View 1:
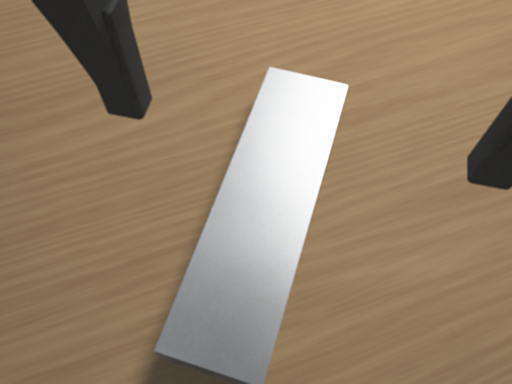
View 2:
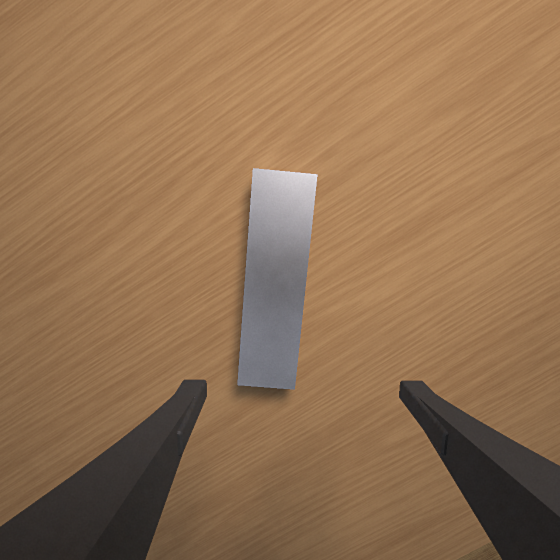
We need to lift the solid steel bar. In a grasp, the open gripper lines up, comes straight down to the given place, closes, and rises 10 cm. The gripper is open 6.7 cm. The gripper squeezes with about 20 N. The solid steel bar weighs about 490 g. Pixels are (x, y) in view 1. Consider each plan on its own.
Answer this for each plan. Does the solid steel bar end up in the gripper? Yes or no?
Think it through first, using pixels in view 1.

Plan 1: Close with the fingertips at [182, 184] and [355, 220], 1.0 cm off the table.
Way in: clear.
The fingers overlap it by 0.4 cm from their tips.
Width at the pads: 3.5 cm
Once gripped, the pads press on it about 5° from head-on.
Weight: about 490 g
Center of mass: [266, 205], 0.1 cm horizontally from the middle of where it's gripped
The pads can hold that.
Answer: Yes

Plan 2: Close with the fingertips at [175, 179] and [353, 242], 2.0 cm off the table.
Way in: clear.
Between the pads: nothing. They close 0.6 cm short of it.
Answer: No

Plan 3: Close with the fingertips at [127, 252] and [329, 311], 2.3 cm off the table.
Way in: clear.
Between the pads: nothing. They close 0.9 cm short of it.
Answer: No
